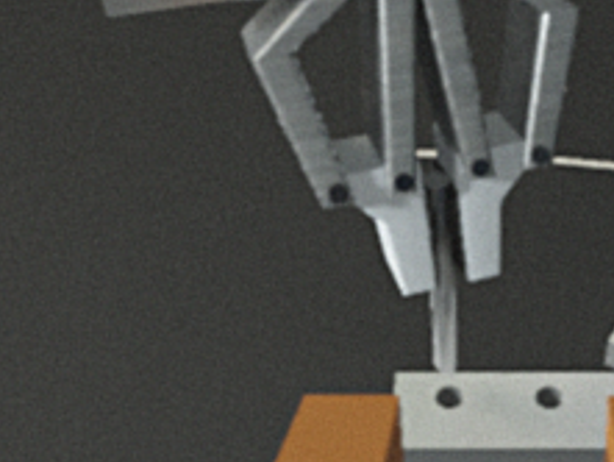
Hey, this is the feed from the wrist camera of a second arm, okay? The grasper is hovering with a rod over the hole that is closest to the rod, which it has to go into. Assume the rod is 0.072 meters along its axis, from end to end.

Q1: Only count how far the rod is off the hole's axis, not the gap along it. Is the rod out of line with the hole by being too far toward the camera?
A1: No

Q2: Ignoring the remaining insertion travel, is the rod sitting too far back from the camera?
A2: Yes.
